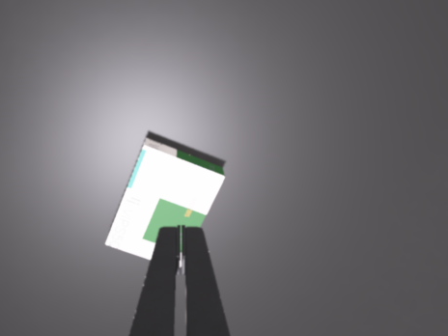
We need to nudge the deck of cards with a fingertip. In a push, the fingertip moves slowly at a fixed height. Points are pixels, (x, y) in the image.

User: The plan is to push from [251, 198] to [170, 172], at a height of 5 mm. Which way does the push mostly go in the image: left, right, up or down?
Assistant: left

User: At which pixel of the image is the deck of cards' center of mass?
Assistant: [163, 206]

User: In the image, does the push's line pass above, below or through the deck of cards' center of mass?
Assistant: Above it

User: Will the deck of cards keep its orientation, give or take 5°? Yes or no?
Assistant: No
